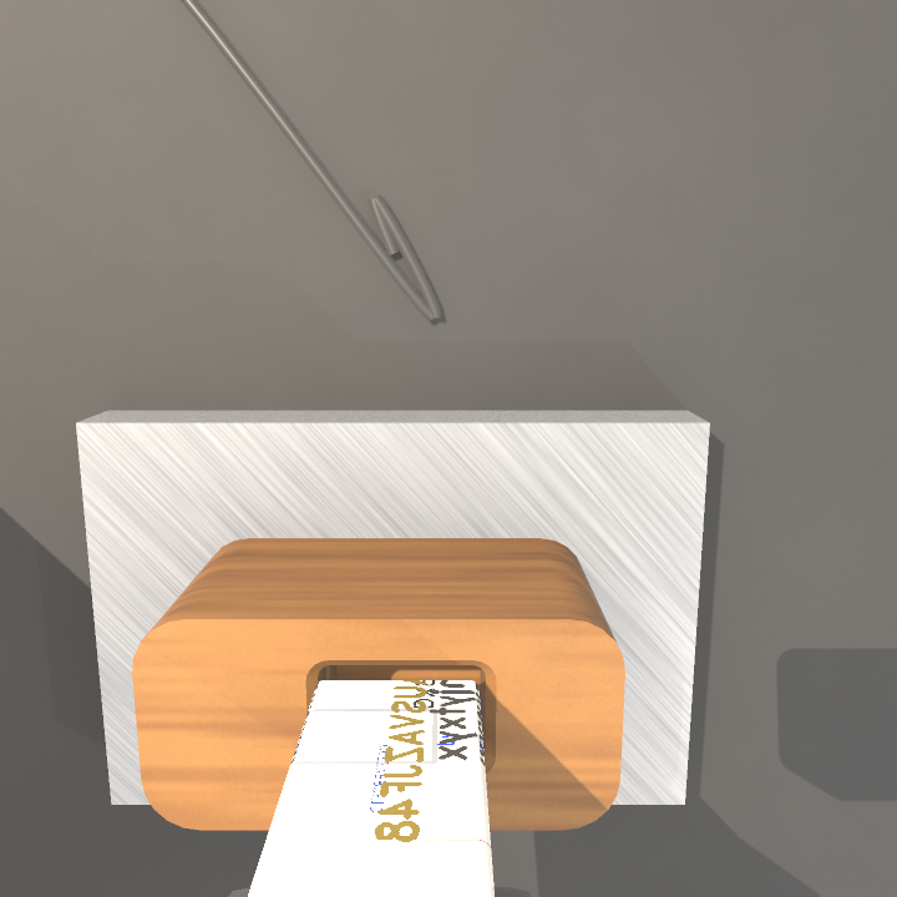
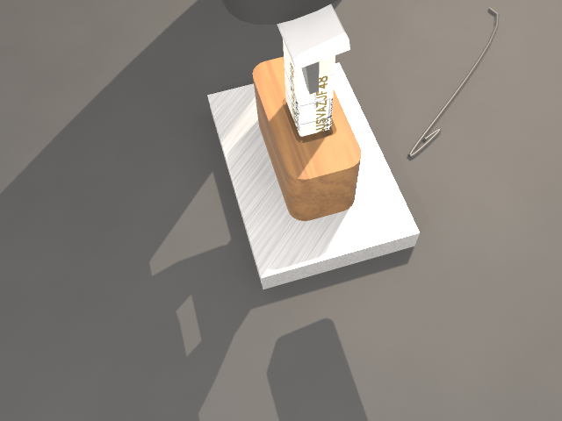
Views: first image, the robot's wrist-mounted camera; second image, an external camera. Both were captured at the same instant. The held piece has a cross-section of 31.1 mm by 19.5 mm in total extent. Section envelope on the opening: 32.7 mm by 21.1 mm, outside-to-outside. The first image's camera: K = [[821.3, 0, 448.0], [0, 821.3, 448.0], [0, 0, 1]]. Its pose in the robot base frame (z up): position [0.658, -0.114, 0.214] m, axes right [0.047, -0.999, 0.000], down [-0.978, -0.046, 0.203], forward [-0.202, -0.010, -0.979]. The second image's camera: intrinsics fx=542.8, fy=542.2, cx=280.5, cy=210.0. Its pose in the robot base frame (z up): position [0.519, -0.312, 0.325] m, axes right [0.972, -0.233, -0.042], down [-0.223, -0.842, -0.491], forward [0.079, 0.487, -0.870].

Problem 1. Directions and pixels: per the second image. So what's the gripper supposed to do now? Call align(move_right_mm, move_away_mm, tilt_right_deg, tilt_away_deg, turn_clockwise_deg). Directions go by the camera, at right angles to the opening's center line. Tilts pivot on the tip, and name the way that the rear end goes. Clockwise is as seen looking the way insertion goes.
align(0.5, -0.5, 0, 0, 0)

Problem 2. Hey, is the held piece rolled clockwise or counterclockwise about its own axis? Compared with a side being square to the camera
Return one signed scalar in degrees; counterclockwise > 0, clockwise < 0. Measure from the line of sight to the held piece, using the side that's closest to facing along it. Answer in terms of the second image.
+18

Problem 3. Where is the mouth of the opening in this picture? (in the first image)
(401, 720)

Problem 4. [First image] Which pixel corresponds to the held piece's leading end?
(398, 726)

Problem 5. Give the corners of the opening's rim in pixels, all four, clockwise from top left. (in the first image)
(315, 670), (486, 670), (485, 769), (319, 769)

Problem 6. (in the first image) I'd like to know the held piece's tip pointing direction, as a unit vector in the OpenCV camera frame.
[0.00, -0.20, 0.98]

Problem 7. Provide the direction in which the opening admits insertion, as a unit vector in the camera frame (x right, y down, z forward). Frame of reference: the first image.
[0.00, -0.20, 0.98]

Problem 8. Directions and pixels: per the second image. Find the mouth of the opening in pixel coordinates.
(308, 115)

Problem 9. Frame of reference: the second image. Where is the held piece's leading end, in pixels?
(308, 113)

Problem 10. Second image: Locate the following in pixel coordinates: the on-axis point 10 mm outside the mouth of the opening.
(308, 104)

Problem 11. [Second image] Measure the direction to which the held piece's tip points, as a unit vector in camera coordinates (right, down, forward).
[0.04, 0.49, 0.87]

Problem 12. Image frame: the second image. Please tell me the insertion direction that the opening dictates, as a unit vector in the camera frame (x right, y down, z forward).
[0.04, 0.49, 0.87]

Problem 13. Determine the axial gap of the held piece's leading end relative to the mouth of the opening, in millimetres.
2 mm

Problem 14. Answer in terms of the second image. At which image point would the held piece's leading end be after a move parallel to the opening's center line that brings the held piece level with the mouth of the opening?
(308, 115)

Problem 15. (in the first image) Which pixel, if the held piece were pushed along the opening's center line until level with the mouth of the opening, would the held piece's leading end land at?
(398, 721)

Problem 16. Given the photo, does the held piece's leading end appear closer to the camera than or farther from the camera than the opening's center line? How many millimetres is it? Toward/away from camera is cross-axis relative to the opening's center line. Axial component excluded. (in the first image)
0 mm

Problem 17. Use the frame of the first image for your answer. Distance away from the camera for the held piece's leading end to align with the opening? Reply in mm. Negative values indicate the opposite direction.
0
